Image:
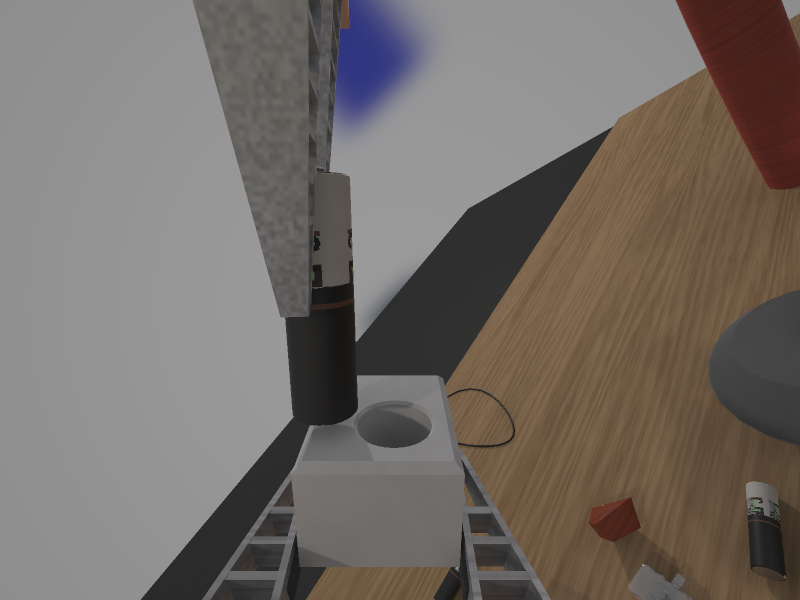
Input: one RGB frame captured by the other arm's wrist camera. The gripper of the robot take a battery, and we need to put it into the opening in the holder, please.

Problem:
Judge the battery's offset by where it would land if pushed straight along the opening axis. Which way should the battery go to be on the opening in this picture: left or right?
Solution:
right
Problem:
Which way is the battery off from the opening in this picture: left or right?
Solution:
left
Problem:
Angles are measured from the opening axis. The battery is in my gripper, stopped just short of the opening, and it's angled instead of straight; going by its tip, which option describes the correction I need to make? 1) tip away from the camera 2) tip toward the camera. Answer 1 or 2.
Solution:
1
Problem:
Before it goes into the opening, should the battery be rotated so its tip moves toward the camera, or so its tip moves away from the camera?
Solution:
It should be rotated so its tip moves away from the camera.
